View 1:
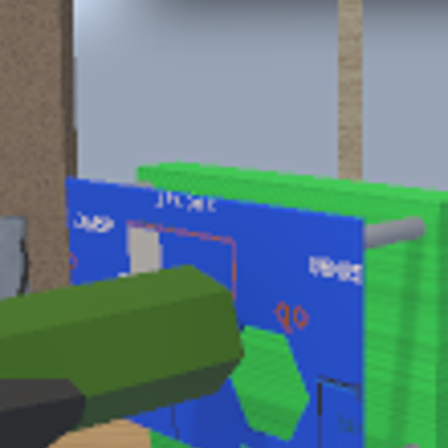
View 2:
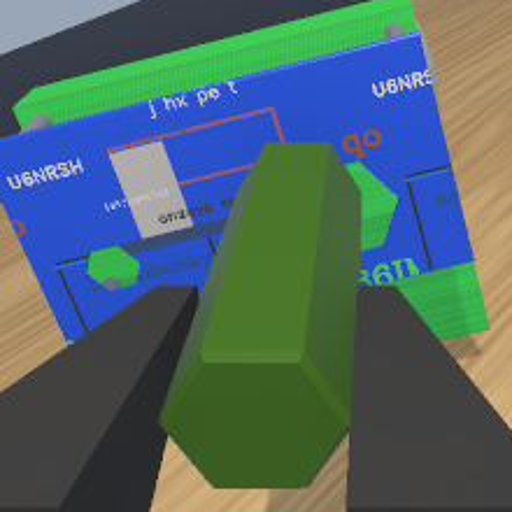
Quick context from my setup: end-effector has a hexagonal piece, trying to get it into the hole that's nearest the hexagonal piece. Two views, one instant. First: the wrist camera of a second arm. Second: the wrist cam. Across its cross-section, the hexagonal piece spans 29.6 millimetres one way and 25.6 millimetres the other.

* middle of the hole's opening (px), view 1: (263, 384)
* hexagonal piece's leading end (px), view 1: (208, 327)
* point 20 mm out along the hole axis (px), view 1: (196, 404)
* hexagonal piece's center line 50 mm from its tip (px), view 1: (9, 373)
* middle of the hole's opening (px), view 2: (342, 213)
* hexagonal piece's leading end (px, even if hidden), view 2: (300, 190)
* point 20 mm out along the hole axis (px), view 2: (343, 255)
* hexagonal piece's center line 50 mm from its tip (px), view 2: (274, 326)
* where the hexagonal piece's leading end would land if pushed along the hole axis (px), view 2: (301, 170)
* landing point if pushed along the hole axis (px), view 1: (242, 319)
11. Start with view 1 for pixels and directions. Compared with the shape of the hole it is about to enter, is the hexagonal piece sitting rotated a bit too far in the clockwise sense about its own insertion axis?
Yes
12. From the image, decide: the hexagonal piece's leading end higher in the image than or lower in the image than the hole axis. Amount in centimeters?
higher, 1.58 cm
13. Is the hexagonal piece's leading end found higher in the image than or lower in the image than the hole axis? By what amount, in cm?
higher, 1.58 cm
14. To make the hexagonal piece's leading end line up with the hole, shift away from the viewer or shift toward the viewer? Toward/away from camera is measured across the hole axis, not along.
toward
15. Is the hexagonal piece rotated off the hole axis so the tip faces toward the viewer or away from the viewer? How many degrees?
toward, 2.6°
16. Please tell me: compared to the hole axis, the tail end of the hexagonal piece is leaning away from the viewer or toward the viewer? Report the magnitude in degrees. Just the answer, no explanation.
away, 2.6°
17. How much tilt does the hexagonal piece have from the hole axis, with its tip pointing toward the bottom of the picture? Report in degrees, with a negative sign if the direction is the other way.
1.0
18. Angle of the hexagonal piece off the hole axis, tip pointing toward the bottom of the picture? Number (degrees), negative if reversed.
1.0
